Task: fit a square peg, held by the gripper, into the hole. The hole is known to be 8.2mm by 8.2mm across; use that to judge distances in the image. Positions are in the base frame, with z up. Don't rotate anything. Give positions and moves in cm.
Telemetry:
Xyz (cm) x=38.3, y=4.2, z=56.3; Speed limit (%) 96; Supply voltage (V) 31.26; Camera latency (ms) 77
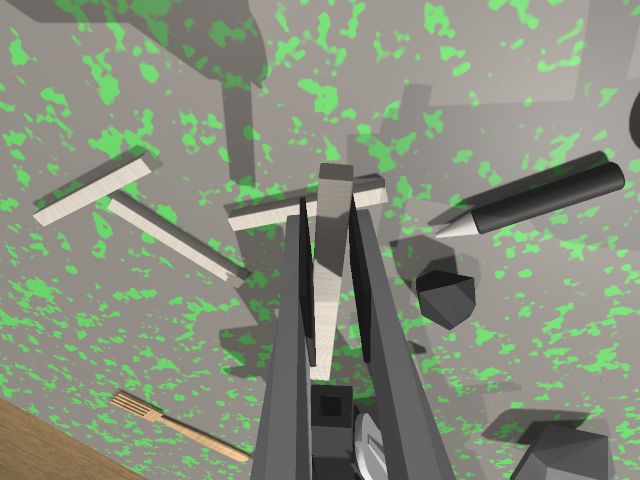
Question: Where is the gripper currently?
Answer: x=38.3, y=4.2, z=56.3
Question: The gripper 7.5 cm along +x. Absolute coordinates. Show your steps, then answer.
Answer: Now at x=38.3, y=4.2, z=56.3
Move by x=7.5, y=0.0, z=0.0
x: 38.3 + 7.5 = 45.8
y: 4.2 + 0.0 = 4.2
z: 56.3 + 0.0 = 56.3
Final answer: x=45.8, y=4.2, z=56.3
